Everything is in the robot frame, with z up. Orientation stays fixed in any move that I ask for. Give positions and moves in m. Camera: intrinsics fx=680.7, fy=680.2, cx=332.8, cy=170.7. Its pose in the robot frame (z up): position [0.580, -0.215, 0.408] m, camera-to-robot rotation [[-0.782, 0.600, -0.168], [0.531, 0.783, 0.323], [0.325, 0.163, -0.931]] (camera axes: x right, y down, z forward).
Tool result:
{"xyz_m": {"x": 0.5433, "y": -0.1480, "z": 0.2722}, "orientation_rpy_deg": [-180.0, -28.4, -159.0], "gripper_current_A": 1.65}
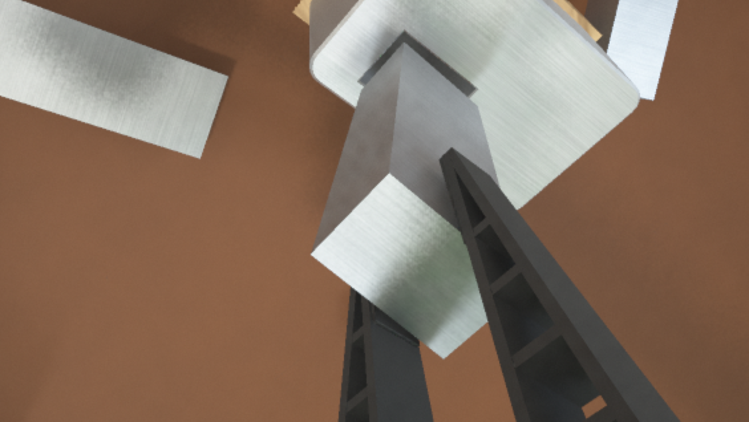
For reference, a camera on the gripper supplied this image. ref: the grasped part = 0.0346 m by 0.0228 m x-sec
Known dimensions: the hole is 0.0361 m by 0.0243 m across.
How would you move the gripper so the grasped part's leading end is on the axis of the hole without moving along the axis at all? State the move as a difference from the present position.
{"x": -0.0008, "y": 0.0005, "z": 0.0003}

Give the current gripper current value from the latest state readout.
1.65 A
